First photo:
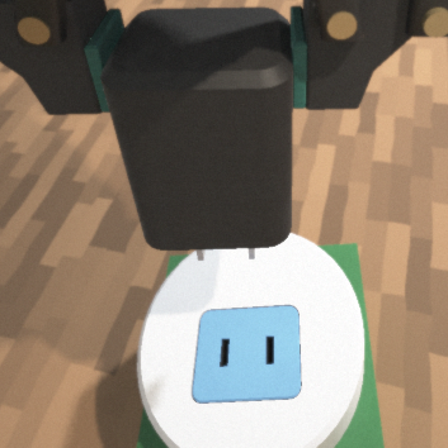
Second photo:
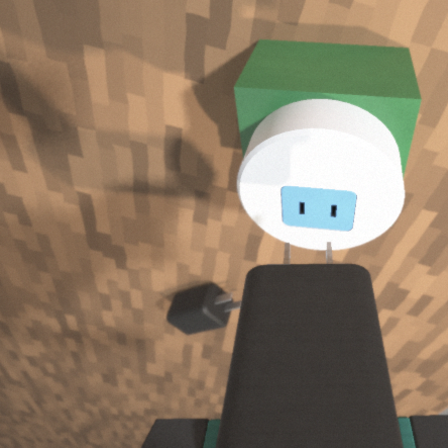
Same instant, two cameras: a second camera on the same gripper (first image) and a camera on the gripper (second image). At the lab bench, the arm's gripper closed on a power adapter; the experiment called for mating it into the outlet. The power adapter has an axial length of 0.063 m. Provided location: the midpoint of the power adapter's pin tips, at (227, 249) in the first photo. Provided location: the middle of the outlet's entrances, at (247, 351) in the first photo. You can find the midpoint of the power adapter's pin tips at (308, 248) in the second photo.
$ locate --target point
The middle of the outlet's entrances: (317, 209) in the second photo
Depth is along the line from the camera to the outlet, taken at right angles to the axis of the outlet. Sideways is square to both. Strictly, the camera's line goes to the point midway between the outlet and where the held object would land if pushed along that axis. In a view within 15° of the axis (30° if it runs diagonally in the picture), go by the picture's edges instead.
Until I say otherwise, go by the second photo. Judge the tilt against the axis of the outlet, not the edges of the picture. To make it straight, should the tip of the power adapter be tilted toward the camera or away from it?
The tip should be tilted 9° toward the camera.
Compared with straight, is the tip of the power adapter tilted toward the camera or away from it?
The tip is tilted 9° away from the camera.
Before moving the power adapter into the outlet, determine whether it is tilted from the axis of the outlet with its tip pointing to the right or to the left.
left
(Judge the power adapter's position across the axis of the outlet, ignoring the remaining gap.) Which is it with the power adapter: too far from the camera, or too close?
Too close to the camera, 14.5 mm.
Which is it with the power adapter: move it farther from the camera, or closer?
Move it farther from the camera, 14.5 mm.
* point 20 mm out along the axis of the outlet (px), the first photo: (233, 324)
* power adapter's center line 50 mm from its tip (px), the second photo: (309, 432)
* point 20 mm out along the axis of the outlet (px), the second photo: (312, 251)
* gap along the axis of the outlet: 30.1 mm
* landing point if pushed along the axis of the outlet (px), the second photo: (316, 182)
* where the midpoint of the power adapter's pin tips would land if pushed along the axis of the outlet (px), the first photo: (247, 297)
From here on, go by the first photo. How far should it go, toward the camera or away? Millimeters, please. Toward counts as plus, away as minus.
+13.3 mm
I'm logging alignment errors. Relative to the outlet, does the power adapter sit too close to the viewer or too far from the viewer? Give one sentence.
It sits too far from the viewer.
